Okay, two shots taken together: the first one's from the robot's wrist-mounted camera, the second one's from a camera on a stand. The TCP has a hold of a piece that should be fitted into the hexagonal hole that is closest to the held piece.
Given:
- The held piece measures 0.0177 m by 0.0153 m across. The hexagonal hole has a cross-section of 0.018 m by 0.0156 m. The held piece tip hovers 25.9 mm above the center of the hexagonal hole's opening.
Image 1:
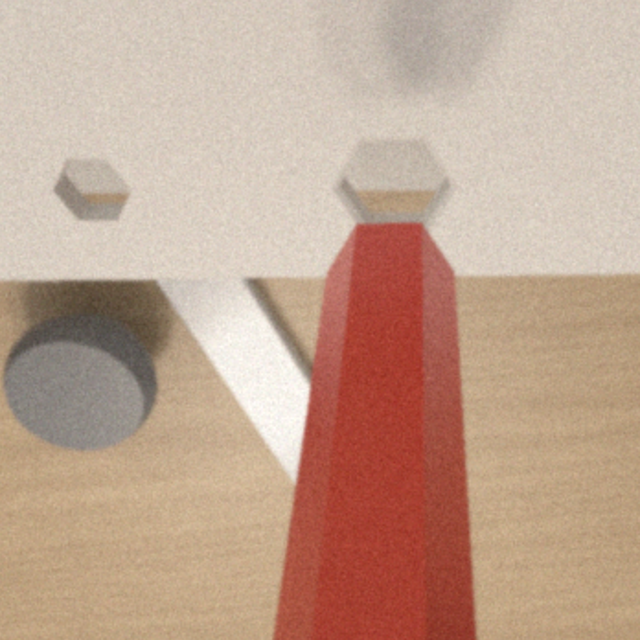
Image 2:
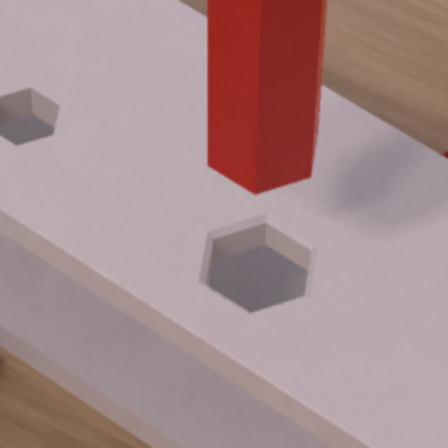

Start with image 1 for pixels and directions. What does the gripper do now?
It's lined up and straight, so push it straight in.
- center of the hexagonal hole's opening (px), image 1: (394, 187)
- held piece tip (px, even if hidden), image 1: (390, 269)
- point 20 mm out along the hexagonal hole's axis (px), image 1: (392, 248)
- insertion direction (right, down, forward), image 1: [-0.01, -0.51, 0.86]
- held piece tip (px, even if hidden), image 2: (263, 151)
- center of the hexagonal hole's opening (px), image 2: (258, 263)
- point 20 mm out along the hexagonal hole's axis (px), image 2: (262, 178)
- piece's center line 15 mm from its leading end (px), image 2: (265, 80)
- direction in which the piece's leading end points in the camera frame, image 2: [0.00, 0.48, 0.88]
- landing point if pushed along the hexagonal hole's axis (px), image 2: (258, 262)
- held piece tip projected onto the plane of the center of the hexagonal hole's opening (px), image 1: (394, 187)
